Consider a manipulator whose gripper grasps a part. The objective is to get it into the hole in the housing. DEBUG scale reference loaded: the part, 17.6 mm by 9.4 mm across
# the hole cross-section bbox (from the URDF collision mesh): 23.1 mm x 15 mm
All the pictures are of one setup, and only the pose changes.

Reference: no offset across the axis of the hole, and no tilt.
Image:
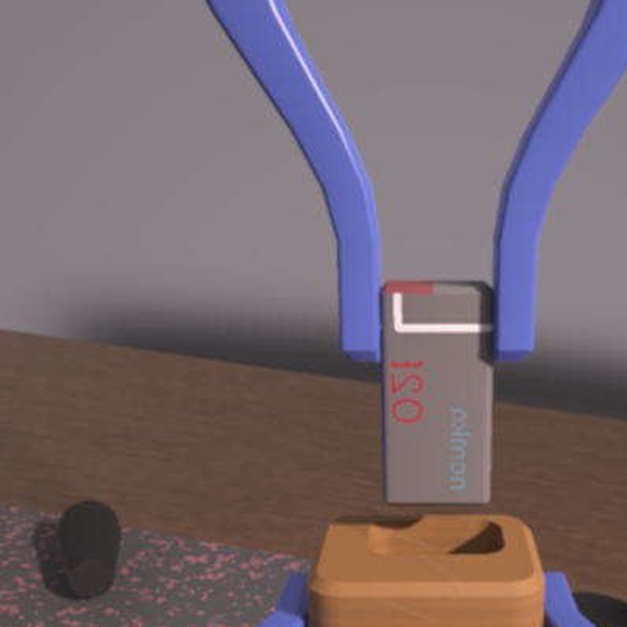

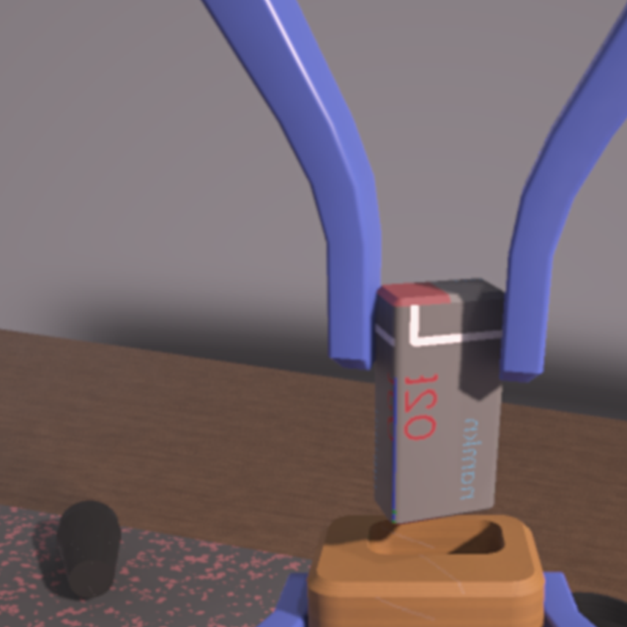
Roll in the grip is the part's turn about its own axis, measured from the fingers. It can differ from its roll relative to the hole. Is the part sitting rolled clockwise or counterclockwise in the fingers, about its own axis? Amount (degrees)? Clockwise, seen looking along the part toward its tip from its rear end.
counterclockwise, 30°
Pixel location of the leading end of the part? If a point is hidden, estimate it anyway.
(433, 506)

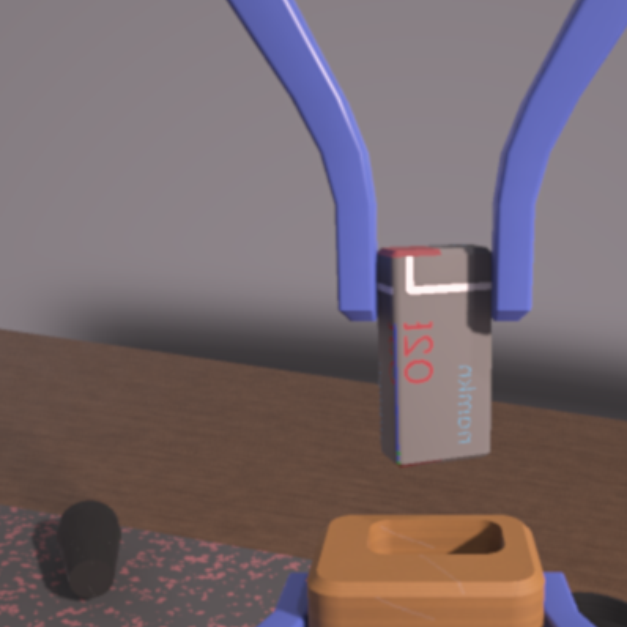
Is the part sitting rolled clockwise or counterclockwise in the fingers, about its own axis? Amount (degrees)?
counterclockwise, 21°
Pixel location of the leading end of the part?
(435, 455)

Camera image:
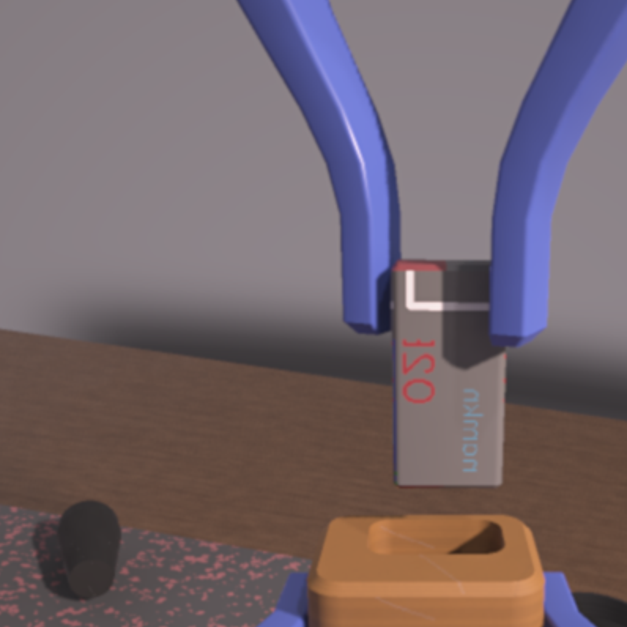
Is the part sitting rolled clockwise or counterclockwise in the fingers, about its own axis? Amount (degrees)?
counterclockwise, 26°
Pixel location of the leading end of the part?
(446, 480)

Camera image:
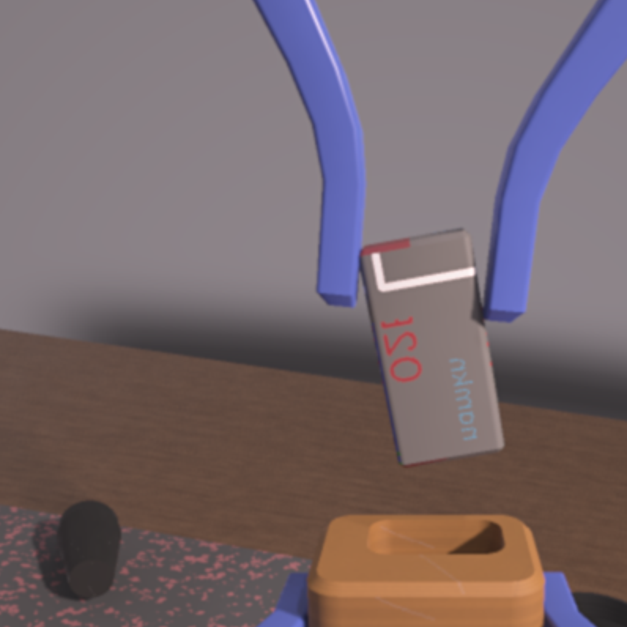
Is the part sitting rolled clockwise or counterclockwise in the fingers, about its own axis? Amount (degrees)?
0°
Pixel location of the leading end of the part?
(451, 452)

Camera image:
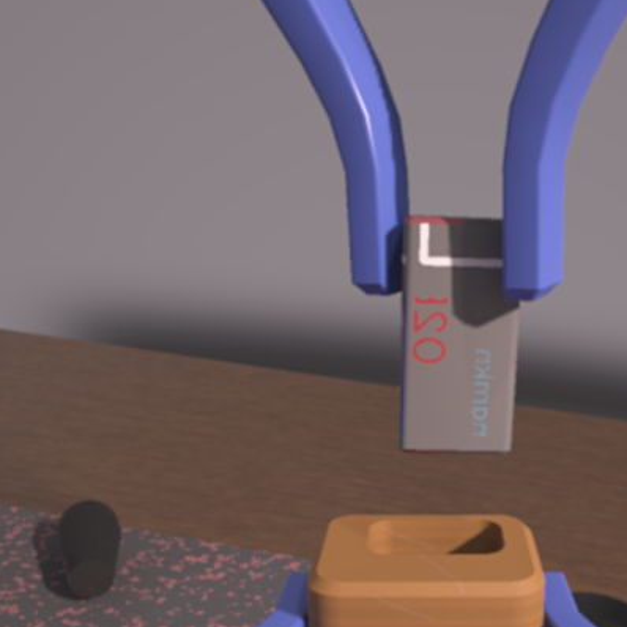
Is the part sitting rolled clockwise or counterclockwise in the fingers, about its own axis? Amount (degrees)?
counterclockwise, 29°
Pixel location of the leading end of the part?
(452, 446)

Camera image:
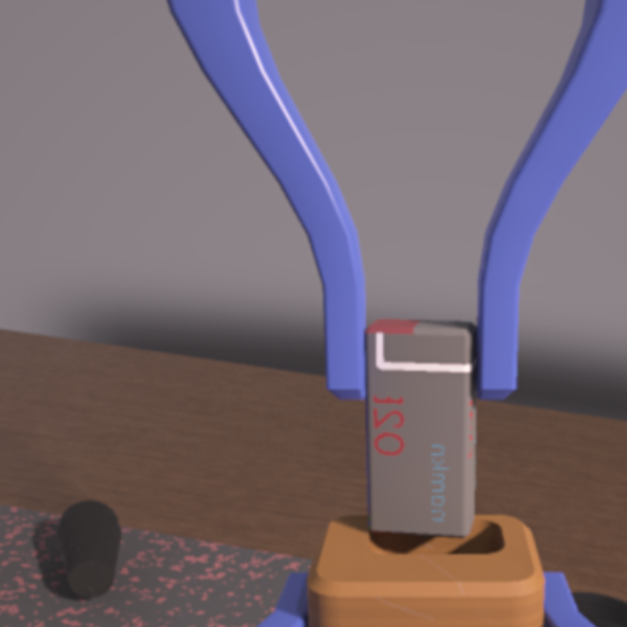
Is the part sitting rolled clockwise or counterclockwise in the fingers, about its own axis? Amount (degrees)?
clockwise, 9°
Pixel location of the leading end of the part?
(421, 527)

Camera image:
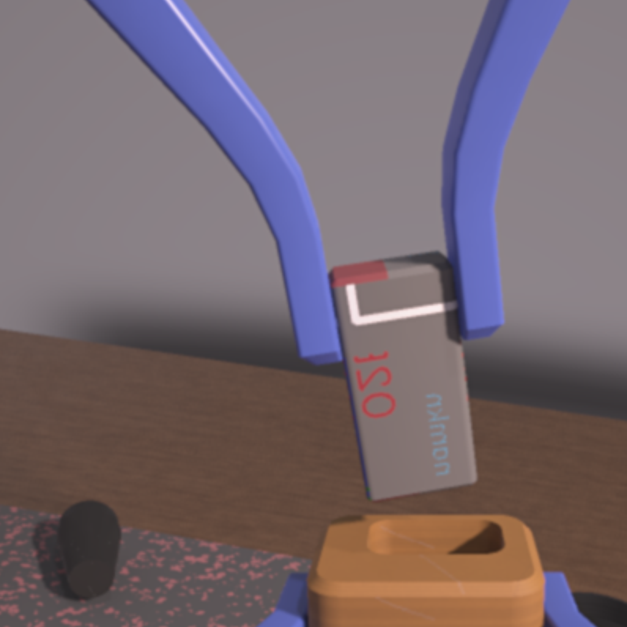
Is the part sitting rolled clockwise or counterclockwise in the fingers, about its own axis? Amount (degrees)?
0°
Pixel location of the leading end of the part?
(419, 483)
